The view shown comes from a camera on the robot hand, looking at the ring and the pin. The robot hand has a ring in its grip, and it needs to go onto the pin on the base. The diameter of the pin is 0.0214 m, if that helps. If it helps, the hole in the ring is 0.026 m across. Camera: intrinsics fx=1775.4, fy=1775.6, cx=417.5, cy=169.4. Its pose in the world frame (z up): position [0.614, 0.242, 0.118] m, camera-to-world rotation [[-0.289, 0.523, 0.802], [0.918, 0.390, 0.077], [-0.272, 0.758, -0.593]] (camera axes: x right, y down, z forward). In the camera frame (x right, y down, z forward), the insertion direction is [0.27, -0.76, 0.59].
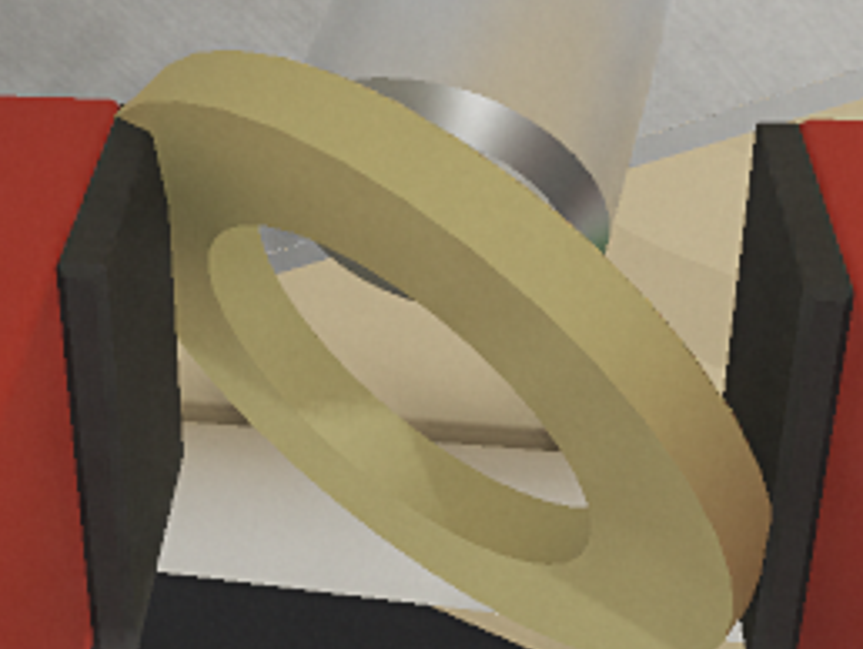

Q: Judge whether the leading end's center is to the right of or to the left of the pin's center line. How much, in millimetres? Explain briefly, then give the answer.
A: Leading end at (438, 345), pin at (428, 224)
Gap along the axis ≈ 9.6 mm
Pushed straight on, it lands at (481, 211)
Its miss has a component of 46.9 px to the right
Scale that way ≈ 16.89 px/mm
Offset = 46.9 / 16.89 = 2.8 mm
=> 2.8 mm right
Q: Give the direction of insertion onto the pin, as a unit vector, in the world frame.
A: [0.00, 0.00, -1.00]
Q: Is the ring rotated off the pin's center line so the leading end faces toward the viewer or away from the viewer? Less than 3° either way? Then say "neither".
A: Toward
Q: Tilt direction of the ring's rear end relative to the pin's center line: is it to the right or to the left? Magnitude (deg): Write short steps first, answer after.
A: Leading end at (438, 345)
10 mm back along its center line: (324, 479)
If it were straight, that would be at (387, 502)
The difference has a component of 66.4 px to the left
At about 19.08 px/mm, that's 66.4 / 19.08 = 3.5 mm
Its rear end leans asin(3.5 / 10) = 20° that way, so its leading end points to the right
=> 20° left
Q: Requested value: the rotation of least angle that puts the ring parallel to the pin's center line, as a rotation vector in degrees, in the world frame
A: [-19, -10, 0]
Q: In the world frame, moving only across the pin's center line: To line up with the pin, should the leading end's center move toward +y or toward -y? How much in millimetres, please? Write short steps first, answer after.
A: Move to the right ≈ -2.8 mm, along [-0.13, 0.99, 0.00]
Move away from the viewer ≈ 3.0 mm, along [0.99, 0.13, 0.00]
y: -2.8 × 0.99 + 3.0 × 0.13 = -2.4 mm
=> 2.4 mm -y
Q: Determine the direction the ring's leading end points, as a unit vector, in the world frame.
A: [-0.17, 0.33, -0.93]
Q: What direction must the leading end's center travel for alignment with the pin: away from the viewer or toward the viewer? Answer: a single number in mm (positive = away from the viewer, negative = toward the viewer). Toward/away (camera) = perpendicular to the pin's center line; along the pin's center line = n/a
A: +3.0
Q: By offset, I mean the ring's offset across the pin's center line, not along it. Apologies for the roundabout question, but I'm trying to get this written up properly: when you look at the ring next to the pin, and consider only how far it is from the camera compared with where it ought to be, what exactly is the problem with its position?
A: It's too close to the camera
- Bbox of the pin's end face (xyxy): [291, 127, 569, 310]
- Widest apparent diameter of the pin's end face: 289 px
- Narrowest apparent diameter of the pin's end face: 165 px
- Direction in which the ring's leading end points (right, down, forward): [0.60, -0.67, 0.44]
